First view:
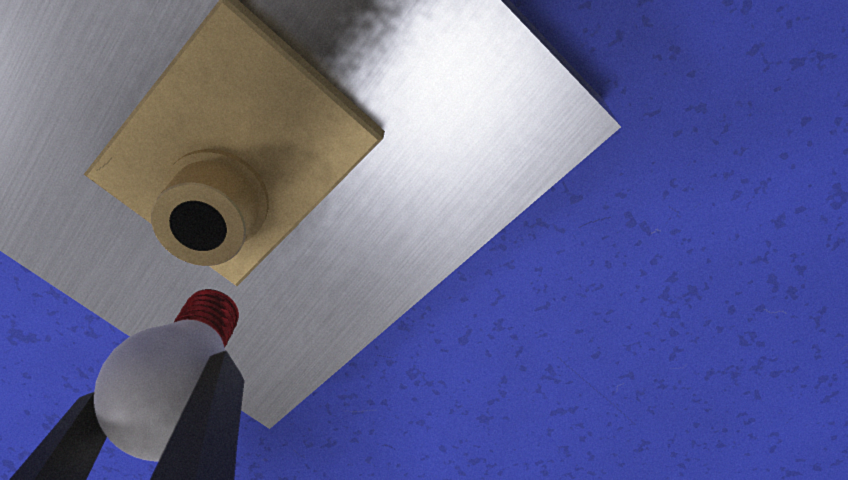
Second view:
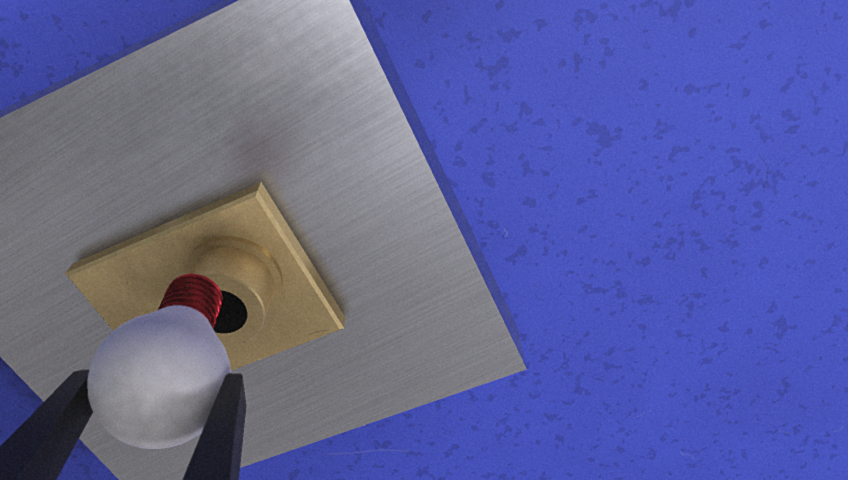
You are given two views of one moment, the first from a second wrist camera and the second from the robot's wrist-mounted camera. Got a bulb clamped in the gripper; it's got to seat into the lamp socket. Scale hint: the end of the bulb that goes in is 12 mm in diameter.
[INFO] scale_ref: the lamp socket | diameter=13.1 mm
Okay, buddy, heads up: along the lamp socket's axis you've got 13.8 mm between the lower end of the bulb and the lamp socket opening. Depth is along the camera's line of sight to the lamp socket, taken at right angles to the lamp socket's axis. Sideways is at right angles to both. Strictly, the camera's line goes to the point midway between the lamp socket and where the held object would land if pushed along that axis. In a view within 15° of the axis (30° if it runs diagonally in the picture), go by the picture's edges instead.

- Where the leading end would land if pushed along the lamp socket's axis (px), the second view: (211, 261)
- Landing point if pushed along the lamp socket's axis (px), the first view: (230, 276)
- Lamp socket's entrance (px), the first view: (198, 226)
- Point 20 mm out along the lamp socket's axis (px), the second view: (198, 365)
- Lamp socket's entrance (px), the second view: (220, 312)
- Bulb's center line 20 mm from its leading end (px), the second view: (171, 355)
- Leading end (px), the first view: (213, 310)
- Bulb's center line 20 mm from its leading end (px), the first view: (180, 368)
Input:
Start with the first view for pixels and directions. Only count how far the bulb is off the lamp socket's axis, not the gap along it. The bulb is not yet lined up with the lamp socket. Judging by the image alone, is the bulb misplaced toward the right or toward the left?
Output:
Toward the right
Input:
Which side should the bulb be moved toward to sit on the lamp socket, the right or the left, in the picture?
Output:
left
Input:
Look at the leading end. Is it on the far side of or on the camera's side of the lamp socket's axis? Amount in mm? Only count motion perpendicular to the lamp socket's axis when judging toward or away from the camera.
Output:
8.4 mm to the far side
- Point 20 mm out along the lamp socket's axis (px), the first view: (167, 272)
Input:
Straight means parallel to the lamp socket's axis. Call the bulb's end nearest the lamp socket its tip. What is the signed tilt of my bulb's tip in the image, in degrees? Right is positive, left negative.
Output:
2°
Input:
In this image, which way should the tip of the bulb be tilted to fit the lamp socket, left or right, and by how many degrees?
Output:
Left, 2 degrees
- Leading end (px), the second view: (195, 294)
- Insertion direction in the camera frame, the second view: [-0.01, -0.50, 0.87]
